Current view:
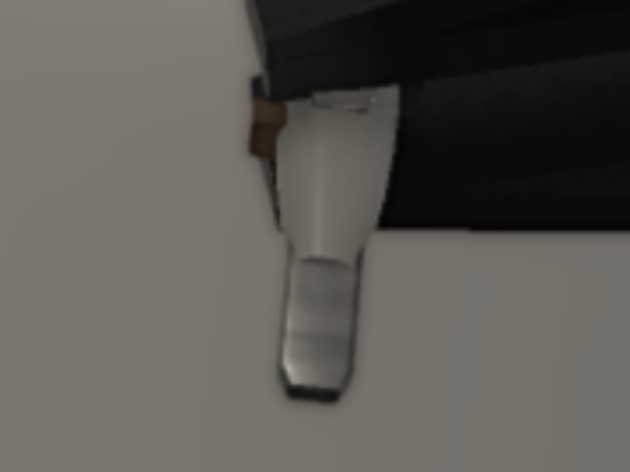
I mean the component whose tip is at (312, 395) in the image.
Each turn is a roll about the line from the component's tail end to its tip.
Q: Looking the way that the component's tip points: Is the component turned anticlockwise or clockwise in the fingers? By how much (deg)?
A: 8° anticlockwise
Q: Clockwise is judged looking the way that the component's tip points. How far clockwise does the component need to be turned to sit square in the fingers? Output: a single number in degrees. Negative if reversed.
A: 8
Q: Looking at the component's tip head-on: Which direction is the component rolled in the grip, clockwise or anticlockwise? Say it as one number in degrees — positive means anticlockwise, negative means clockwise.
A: -8
